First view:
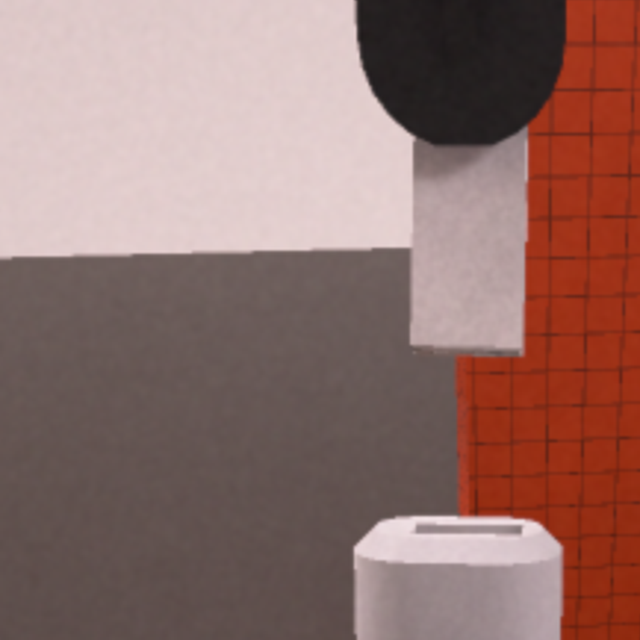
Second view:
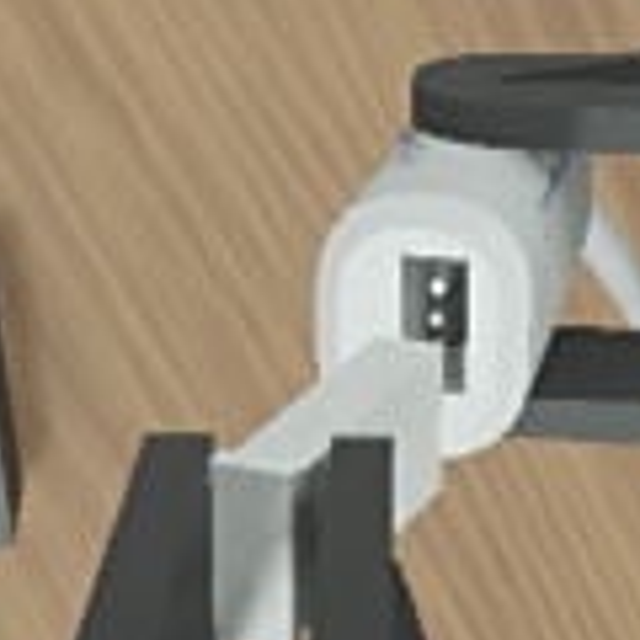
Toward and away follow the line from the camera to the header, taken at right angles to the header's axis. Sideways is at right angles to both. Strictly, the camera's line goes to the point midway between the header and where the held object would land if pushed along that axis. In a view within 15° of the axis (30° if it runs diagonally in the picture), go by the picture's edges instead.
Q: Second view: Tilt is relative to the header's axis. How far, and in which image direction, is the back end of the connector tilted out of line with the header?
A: 10° to the left
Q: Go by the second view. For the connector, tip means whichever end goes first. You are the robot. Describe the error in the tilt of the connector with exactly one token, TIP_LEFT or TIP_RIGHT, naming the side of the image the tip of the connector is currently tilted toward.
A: TIP_RIGHT
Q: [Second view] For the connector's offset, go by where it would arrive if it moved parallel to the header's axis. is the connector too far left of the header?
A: no
